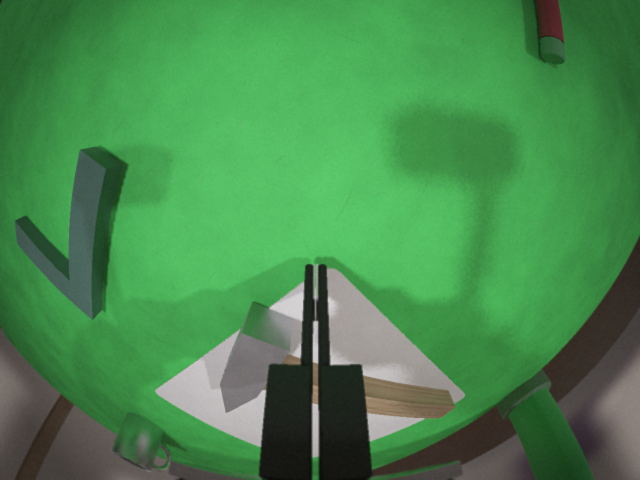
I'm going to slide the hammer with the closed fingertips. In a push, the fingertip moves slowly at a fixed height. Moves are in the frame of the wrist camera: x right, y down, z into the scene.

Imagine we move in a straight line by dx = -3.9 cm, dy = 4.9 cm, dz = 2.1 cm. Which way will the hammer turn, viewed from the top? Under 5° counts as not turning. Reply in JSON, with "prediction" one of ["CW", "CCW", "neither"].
{"prediction": "CCW"}

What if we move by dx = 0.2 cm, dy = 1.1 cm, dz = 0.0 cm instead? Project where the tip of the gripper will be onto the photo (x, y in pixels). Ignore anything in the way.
(320, 297)

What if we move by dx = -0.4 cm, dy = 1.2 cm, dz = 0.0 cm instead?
(307, 299)

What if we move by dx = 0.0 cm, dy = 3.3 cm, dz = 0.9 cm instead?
(316, 330)

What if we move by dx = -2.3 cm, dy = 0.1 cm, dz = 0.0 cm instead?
(271, 278)
